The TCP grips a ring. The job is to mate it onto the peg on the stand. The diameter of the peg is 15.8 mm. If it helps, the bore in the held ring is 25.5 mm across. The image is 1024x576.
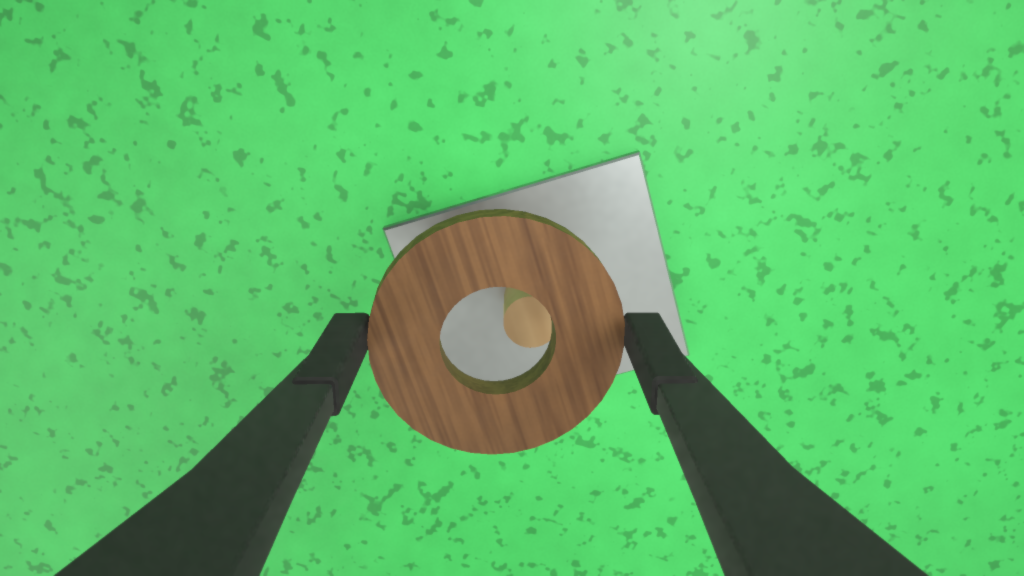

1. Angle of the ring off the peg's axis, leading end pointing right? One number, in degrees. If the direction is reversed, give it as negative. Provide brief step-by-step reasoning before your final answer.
Leading end at (495, 330)
10 mm back along its center line: (499, 348)
If it were straight, that would be at (495, 348)
The difference has a component of 4.3 px right
At about 4.69 px/mm, that's 4.3 / 4.69 = 0.9 mm
Its back end leans asin(0.9 / 10) = 5° that way, so its leading end points left
Answer: -5
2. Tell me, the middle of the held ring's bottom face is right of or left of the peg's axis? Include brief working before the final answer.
Leading end at (495, 330), peg at (531, 322)
Gap along the axis ≈ 41.2 mm
Pushed straight on, it lands at (498, 273)
Its miss has a component of 31.5 px left
Scale that way ≈ 3.56 px/mm
Offset = 31.5 / 3.56 = 8.8 mm
Answer: Left
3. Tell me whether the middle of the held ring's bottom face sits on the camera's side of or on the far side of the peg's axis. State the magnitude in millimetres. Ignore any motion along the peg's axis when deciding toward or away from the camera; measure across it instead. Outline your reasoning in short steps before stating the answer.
Leading end at (495, 330), peg at (531, 322)
Gap along the axis ≈ 41.2 mm
Pushed straight on, it lands at (498, 273)
Its miss has a component of 49.6 px towards the camera
Scale that way ≈ 3.35 px/mm
Offset = 49.6 / 3.35 = 14.8 mm
Answer: Camera's side, 14.8 mm
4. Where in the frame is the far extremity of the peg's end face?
(531, 347)
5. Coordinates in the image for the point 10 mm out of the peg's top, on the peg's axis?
(531, 336)
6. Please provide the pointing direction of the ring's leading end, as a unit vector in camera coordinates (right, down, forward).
[-0.09, -0.33, 0.94]
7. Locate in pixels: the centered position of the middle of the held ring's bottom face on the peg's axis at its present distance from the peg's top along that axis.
(535, 388)
